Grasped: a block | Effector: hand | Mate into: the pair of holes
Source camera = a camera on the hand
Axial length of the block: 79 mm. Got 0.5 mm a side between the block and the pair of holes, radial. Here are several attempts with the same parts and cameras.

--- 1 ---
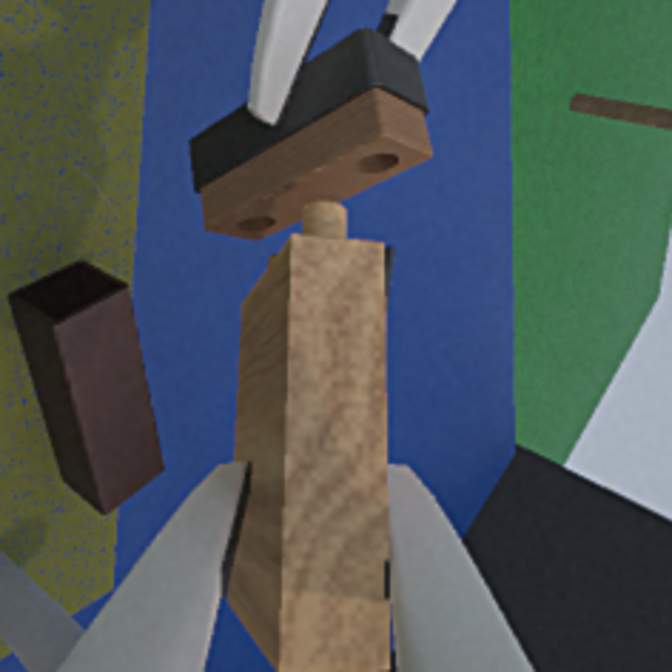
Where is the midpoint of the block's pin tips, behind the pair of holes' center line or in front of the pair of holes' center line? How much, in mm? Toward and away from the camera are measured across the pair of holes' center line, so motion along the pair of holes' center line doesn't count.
Behind, 2.2 mm
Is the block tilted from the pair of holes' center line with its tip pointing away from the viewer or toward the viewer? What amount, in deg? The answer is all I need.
Toward, 1 deg

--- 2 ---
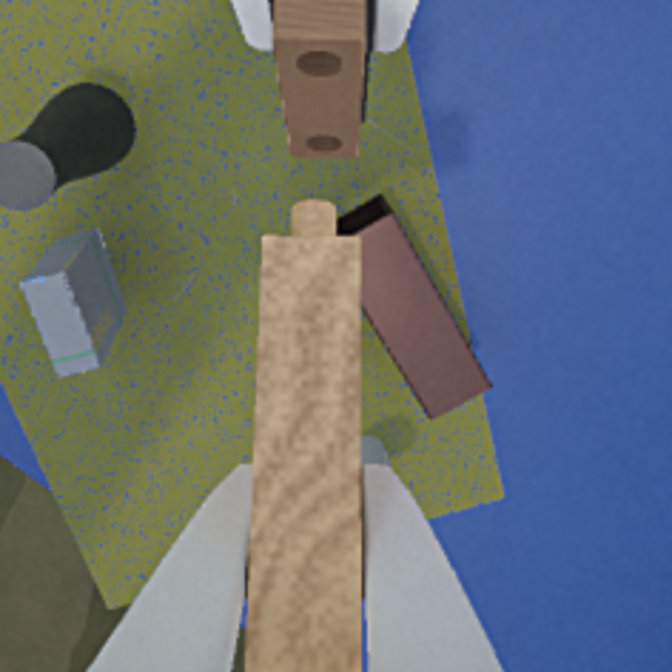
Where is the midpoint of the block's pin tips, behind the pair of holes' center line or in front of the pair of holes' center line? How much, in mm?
Behind, 6.3 mm
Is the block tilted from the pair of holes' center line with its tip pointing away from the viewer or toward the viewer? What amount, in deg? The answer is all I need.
0 deg

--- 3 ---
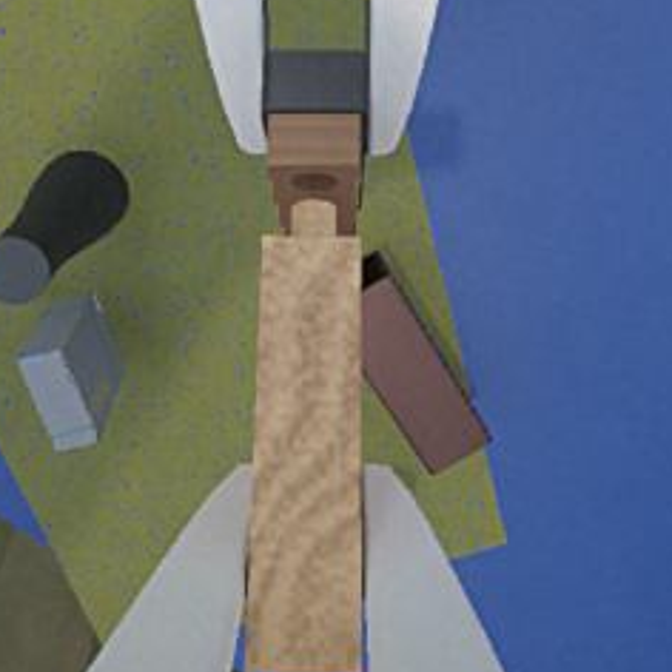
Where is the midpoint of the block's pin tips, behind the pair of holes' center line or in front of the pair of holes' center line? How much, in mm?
0.0 mm
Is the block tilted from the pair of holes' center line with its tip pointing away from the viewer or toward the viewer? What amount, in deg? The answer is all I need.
0 deg

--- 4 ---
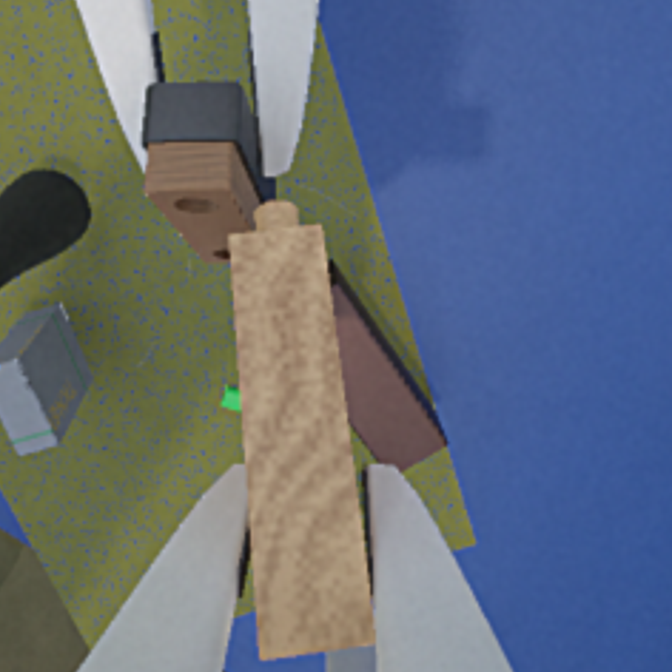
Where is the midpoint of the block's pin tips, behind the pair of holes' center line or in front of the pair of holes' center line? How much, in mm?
In front, 6.9 mm
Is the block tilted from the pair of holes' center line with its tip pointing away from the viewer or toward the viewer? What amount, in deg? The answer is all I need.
Away, 7 deg
